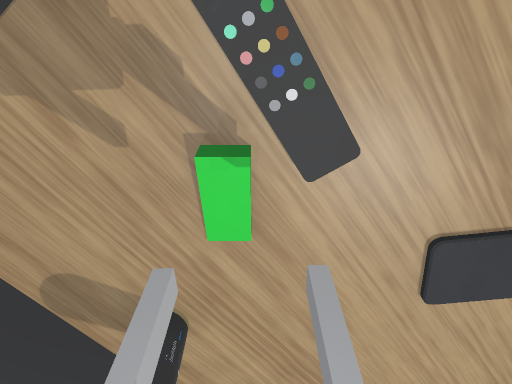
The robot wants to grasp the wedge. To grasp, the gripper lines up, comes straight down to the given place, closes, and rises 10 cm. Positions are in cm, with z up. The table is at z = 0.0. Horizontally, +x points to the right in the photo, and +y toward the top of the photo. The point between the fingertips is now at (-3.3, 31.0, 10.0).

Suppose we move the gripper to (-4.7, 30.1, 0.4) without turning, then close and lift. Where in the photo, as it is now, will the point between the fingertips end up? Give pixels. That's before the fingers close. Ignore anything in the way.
(228, 196)

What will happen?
It's held firmly, and lifts cleanly.

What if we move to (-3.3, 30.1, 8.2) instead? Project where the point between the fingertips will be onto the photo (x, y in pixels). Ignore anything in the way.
(243, 266)

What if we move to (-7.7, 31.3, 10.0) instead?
(147, 273)

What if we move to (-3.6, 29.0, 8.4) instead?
(238, 283)

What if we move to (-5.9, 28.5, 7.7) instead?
(199, 281)

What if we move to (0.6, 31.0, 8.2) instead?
(316, 253)

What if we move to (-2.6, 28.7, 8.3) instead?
(256, 287)

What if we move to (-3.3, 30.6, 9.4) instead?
(241, 274)

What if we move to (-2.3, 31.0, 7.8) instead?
(262, 248)
